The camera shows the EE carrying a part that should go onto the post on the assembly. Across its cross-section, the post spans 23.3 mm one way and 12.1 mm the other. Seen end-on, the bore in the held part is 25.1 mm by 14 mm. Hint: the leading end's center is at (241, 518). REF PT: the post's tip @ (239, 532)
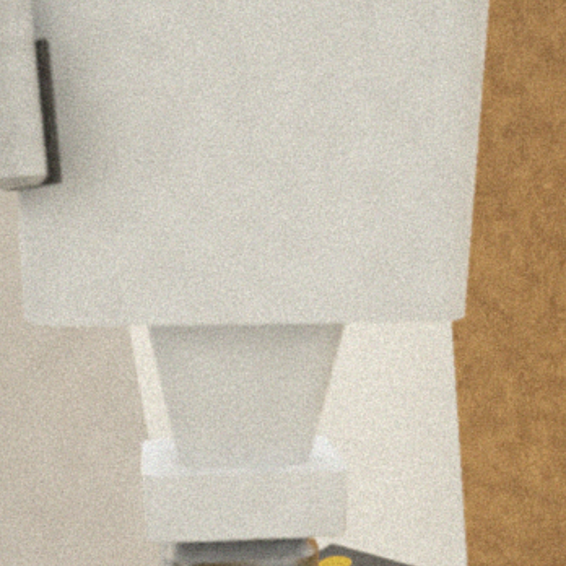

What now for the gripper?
It's lined up and straight, so slide it straight on.
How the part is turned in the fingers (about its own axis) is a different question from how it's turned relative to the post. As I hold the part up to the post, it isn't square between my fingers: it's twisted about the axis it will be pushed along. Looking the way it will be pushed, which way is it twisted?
Clockwise
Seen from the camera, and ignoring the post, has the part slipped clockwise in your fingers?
Yes
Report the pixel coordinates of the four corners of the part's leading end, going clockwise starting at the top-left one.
(143, 502), (323, 496), (347, 536), (147, 544)
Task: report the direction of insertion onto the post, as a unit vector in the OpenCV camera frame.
[-0.01, 0.95, 0.31]
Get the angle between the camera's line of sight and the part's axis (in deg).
69°
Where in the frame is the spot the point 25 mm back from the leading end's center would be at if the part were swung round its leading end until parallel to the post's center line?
(241, 351)
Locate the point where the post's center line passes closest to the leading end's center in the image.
(239, 519)
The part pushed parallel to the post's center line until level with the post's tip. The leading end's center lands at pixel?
(241, 531)
